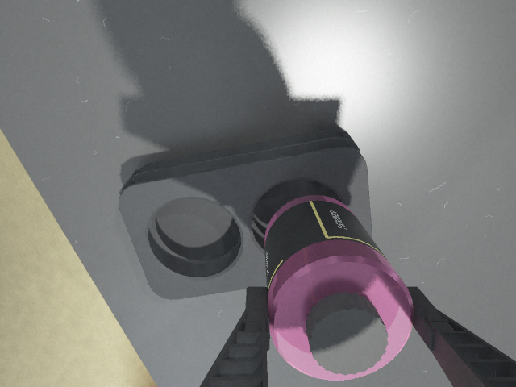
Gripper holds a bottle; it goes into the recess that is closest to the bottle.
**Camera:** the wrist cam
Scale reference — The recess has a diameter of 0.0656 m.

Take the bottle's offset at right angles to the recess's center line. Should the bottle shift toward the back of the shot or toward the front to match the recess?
Toward the front
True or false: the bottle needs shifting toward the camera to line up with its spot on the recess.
True
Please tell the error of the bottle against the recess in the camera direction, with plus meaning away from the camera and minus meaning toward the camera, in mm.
+2.6 mm
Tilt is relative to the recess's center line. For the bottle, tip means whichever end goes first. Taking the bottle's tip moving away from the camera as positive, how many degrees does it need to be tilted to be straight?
-9°
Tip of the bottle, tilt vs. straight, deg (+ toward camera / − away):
-9°
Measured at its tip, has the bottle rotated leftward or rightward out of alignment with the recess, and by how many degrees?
Leftward, 3°
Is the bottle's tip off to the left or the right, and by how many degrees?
The left, 3°
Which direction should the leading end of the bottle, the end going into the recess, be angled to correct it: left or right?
right
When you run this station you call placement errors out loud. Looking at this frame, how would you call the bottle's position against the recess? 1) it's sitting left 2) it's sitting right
2
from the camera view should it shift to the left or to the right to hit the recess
to the left
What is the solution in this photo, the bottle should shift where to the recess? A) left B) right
A
